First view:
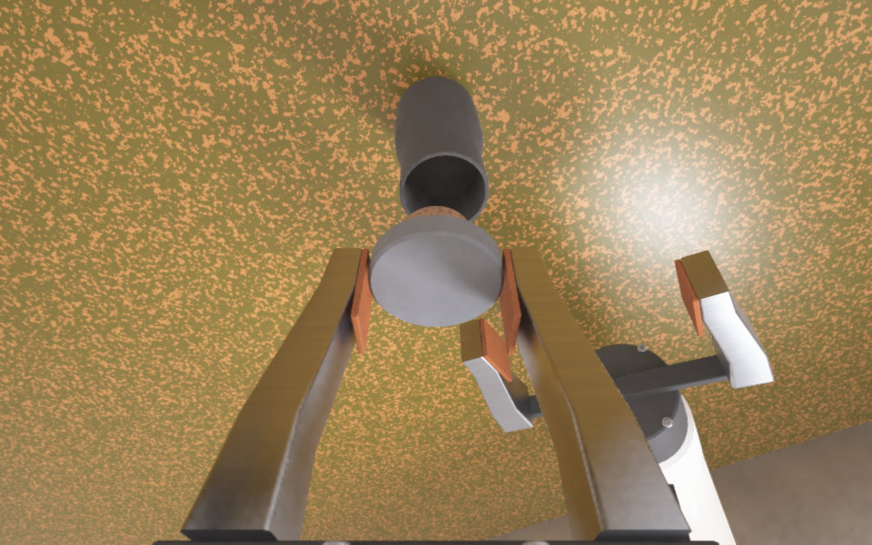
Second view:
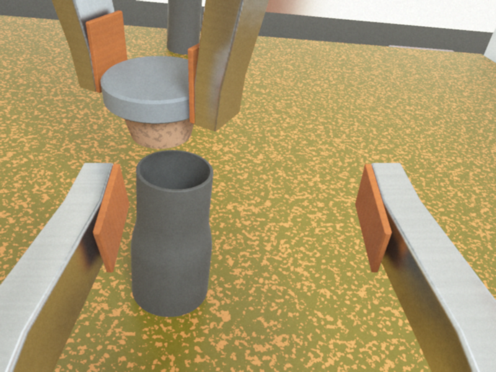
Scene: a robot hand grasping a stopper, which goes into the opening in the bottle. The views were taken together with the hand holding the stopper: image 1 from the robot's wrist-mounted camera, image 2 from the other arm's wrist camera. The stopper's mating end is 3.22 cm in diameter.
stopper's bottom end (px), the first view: (435, 234)
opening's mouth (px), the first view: (444, 193)
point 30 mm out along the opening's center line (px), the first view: (449, 237)
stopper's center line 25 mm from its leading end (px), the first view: (435, 282)
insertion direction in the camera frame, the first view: [-0.04, -0.64, 0.76]
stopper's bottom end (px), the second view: (161, 132)
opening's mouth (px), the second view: (175, 169)
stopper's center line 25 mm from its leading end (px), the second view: (157, 79)
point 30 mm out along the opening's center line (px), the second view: (177, 111)
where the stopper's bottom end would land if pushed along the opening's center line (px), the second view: (160, 171)
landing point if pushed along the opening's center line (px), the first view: (433, 206)
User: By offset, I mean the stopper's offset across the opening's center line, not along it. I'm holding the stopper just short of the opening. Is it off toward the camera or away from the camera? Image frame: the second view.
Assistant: It's off toward the camera.
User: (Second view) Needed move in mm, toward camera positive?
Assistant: -2 mm
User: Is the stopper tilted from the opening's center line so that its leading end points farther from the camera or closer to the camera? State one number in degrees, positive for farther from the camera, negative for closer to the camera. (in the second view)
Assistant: 2
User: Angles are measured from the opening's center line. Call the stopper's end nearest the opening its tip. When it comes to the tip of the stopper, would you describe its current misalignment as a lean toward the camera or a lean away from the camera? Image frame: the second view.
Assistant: Away
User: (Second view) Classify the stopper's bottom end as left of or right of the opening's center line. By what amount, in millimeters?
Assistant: left, 7 mm
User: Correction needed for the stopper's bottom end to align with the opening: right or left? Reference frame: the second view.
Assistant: right
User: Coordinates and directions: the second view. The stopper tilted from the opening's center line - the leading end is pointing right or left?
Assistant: right
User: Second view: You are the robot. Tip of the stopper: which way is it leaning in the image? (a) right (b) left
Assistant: a
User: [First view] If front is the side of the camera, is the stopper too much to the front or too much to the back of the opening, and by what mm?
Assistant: Too much to the back, 5 mm.
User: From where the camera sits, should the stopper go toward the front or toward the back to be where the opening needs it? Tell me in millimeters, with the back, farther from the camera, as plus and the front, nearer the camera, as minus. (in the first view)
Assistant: -5 mm
